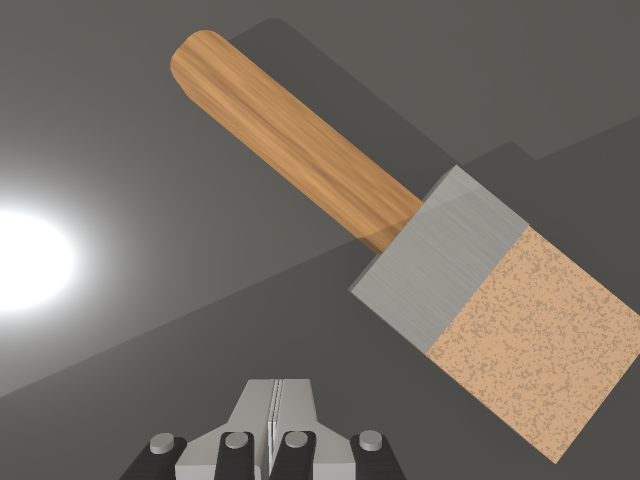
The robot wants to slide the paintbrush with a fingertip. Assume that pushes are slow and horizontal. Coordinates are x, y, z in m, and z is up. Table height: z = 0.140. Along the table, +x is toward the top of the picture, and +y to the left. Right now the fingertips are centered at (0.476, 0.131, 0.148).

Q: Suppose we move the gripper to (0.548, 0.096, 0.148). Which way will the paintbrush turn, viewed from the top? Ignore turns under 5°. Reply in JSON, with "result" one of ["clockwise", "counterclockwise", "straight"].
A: {"result": "clockwise"}

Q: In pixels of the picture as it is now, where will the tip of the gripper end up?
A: (401, 156)

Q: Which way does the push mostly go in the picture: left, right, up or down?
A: up

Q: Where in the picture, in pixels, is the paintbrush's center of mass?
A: (419, 246)

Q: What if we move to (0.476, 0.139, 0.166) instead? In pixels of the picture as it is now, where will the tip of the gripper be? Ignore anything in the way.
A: (239, 438)

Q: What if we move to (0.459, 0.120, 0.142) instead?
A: (322, 468)

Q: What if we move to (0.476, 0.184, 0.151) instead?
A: (81, 418)
